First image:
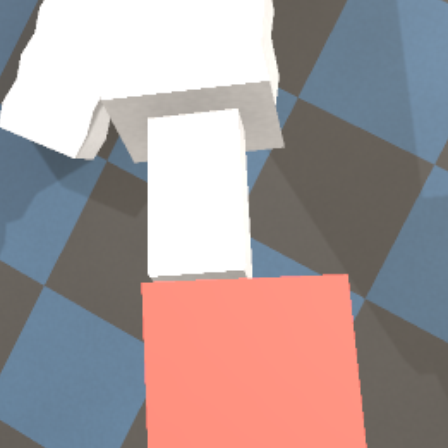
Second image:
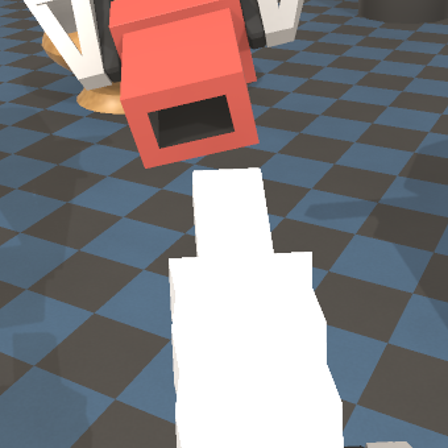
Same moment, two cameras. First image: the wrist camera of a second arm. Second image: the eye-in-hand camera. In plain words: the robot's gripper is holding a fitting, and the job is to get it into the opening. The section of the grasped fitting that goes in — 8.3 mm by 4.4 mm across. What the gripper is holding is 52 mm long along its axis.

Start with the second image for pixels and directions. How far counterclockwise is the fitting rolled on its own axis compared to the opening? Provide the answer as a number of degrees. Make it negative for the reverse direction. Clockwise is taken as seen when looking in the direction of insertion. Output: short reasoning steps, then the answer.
Across its tip, its midline runs from (193, 181) to (257, 178)
Matched to the opening, that would run from (194, 185) to (257, 173)
So it's rolled about 13° clockwise
=> -13
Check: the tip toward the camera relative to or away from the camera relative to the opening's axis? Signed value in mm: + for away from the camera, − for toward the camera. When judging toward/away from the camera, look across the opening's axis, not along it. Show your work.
The second image: tip at (225, 179), opening at (191, 122)
The first image: tip at (200, 281), opening at (237, 288)
Let g be the gap along the axis, d the offset away from the second image's camera, and s the offset to the right in the second image
s ≈ 3.3 mm
In the second image it looks 7.5 mm out along the axis: 0.57 g + 0.82 d - 0.03 s = 7.5
In the first image it looks 0.8 mm out along the axis: 0.99 g - 0.13 d = 0.8
Solving: g = 1.9 mm, d = 8.0 mm
=> 8.0
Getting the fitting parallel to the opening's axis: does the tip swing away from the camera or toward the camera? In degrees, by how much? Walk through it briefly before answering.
If it were straight, the fitting would be seen about 40° from end-on
It's seen about 52° from end-on
Its back end leans 52 - 40 = 12° away from the camera, so its tip points toward the camera
=> 12° away
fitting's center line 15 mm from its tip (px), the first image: (196, 126)
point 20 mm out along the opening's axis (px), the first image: (220, 43)
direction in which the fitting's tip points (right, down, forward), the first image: [0.00, 0.87, -0.50]
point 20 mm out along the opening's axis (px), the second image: (202, 239)
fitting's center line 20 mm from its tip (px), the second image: (242, 325)
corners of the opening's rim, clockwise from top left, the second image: (147, 112), (225, 94), (235, 131), (159, 148)
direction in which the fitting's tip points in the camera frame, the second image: [-0.05, -0.77, 0.64]
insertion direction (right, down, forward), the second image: [-0.05, -0.62, 0.78]
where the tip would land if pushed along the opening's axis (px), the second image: (224, 170)
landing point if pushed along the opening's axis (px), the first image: (202, 302)
